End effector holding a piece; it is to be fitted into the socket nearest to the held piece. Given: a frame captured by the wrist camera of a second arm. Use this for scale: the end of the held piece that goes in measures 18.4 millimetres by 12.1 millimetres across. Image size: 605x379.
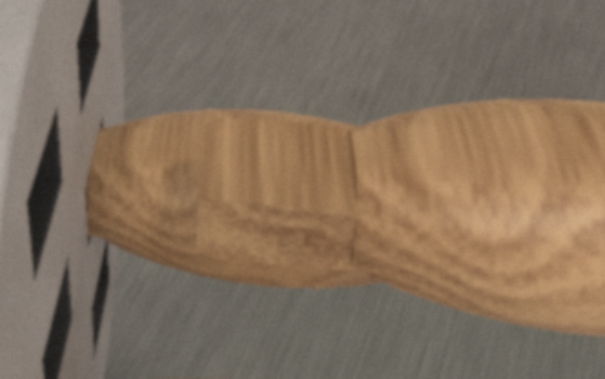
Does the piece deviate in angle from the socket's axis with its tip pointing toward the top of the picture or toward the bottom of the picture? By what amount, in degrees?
1 deg down
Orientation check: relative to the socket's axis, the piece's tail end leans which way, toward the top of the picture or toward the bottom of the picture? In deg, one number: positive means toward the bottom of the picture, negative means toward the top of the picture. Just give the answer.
-1
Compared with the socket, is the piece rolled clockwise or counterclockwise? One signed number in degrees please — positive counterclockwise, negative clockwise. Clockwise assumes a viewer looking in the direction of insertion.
2
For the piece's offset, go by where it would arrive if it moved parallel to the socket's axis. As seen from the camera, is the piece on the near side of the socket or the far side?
far
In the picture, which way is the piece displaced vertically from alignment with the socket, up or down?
Up
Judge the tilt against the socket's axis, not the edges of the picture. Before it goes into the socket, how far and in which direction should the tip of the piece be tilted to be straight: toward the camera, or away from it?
2° away from the camera
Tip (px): (199, 184)
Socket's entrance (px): (46, 190)
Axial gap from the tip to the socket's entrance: 21.8 mm
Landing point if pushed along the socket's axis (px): (60, 172)
